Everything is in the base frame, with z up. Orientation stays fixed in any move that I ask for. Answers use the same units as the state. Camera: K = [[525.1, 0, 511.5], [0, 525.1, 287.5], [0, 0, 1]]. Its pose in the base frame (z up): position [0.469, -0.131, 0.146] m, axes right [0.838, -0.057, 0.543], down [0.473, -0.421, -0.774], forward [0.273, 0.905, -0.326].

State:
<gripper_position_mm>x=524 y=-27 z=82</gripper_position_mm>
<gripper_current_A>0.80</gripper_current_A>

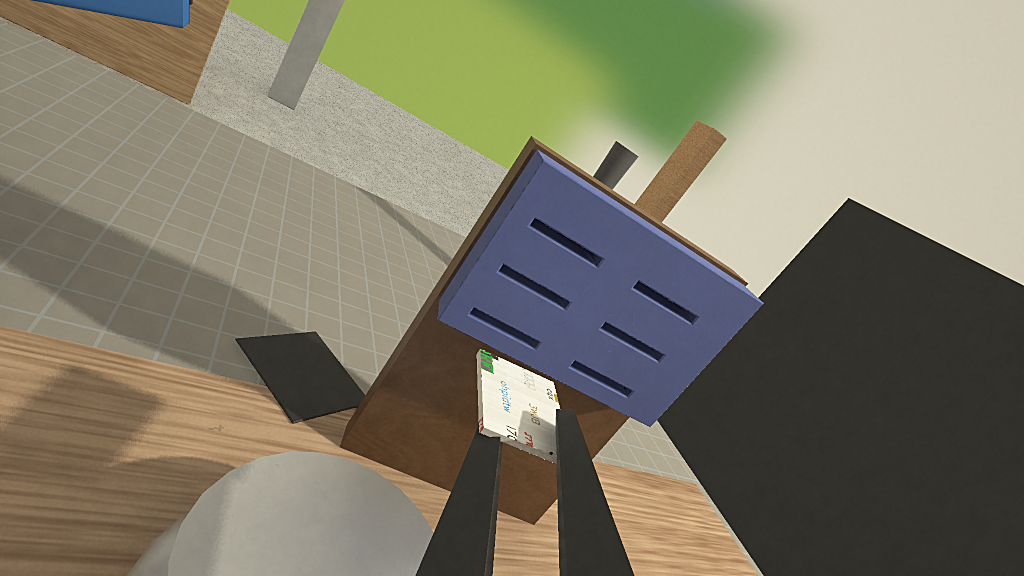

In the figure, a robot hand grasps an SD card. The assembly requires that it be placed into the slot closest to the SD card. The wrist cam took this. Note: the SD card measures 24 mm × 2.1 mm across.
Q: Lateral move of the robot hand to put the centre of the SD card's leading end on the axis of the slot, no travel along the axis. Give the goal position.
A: x=522 y=-27 z=82
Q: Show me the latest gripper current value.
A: 0.80 A
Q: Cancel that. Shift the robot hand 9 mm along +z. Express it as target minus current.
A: x=0 y=0 z=9
